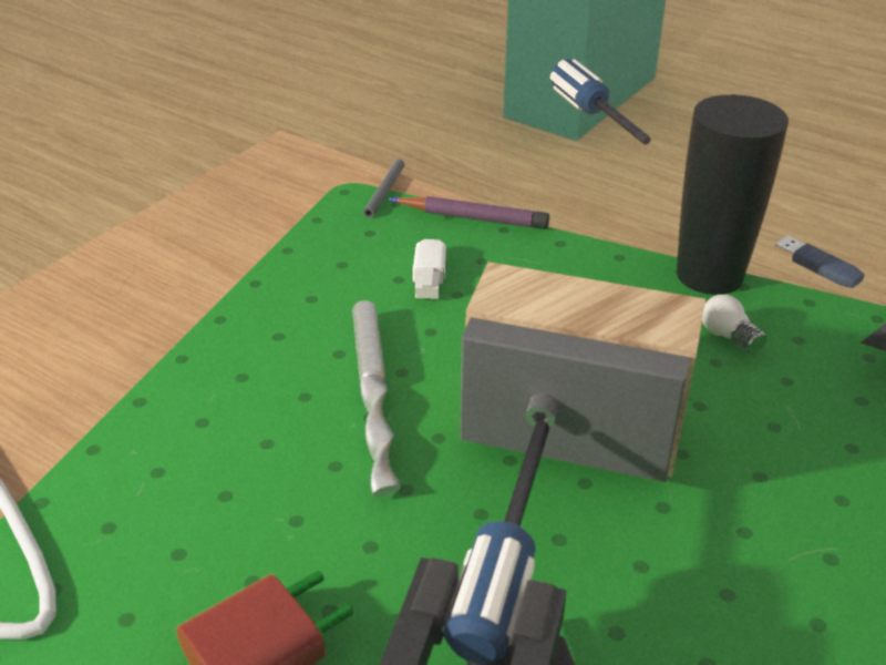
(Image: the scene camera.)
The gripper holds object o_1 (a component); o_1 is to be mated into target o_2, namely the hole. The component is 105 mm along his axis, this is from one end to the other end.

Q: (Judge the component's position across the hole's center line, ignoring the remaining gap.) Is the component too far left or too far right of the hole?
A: right
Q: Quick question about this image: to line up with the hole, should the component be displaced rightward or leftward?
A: It should be displaced leftward.
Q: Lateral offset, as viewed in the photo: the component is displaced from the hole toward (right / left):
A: Right
